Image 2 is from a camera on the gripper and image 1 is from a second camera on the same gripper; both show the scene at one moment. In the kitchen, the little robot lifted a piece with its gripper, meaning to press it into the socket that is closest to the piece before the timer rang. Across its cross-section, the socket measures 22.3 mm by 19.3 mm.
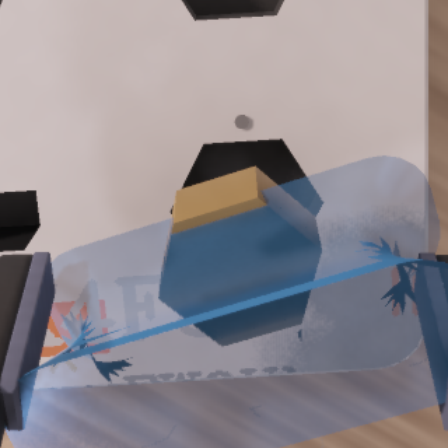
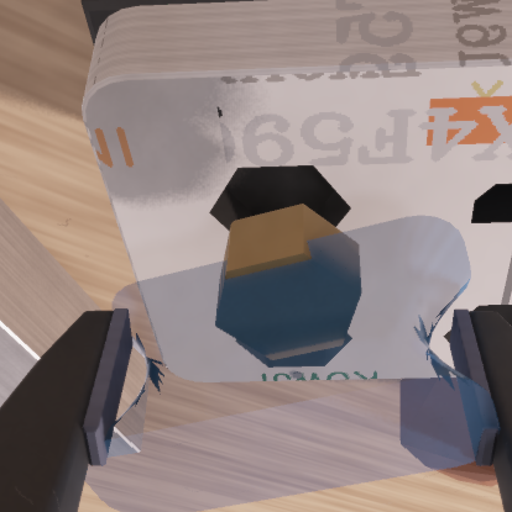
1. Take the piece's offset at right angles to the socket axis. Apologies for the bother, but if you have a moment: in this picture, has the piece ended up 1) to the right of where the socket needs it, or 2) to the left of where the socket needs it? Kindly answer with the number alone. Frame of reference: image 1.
2

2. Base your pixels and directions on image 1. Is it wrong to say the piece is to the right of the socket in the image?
Yes

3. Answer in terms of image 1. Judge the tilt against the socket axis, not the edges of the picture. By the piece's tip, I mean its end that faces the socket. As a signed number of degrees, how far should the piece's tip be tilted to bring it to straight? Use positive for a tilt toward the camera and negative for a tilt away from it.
-9°

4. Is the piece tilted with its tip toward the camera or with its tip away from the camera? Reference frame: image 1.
It's tilted 9° with its tip toward the camera.

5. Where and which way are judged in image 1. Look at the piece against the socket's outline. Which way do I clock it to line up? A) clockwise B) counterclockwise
A

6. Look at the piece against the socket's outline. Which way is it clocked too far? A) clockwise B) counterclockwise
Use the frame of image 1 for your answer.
B

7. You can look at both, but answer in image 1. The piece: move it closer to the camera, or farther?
Closer
